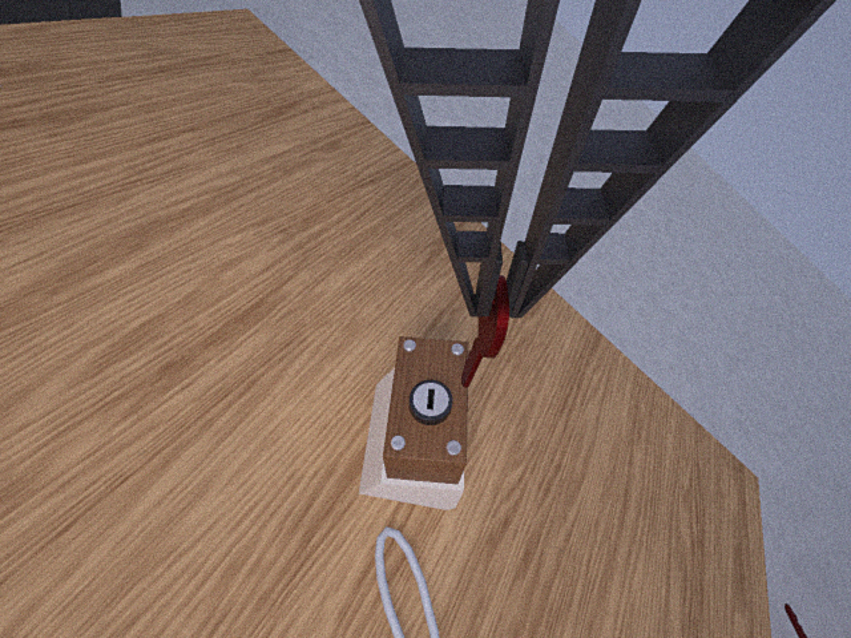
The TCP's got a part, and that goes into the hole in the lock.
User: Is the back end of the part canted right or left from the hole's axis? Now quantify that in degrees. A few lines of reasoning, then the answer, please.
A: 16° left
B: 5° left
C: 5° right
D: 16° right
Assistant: Tip at [464, 380]
50 mm back along its center line: [499, 300]
If it were straight, that would be at [483, 300]
The difference has a component of 15.7 px right
At about 3.59 px/mm, that's 15.7 / 3.59 = 4.4 mm
Its back end leans asin(4.4 / 50) = 5° that way, so its tip points left
=> C
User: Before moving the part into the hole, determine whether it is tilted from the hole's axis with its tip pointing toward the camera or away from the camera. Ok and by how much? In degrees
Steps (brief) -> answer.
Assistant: If it were straight, the part would be seen about 27° from end-on
It's seen about 29° from end-on
Its back end leans 29 - 27 = 2° away from the camera, so its tip points toward the camera
=> 2° toward
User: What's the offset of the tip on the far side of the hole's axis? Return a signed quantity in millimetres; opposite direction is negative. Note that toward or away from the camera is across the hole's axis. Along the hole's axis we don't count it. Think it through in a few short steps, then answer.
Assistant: Tip at [464, 380], hole at [430, 399]
Gap along the axis ≈ 15.4 mm
Pushed straight in, it lands at [460, 397]
Its miss has a component of 7.2 px away from the camera
Scale that way ≈ 2.24 px/mm
Offset = 7.2 / 2.24 = 3.2 mm
=> 3.2
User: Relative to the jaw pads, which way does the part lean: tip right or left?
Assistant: left
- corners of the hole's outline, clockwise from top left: [428, 388], [434, 389], [433, 409], [426, 409]
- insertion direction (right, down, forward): [-0.03, 0.57, 0.82]
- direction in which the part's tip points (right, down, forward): [-0.12, 0.57, 0.81]
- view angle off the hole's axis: 24°
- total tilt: 5°
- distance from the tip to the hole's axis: 12.1 mm
